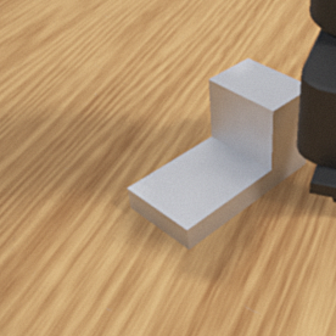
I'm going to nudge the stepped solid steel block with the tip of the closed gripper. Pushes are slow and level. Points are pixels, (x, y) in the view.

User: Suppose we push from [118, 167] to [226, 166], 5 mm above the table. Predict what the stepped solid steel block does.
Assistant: It slides, and turns counterclockwise by about 20° (seen from above).
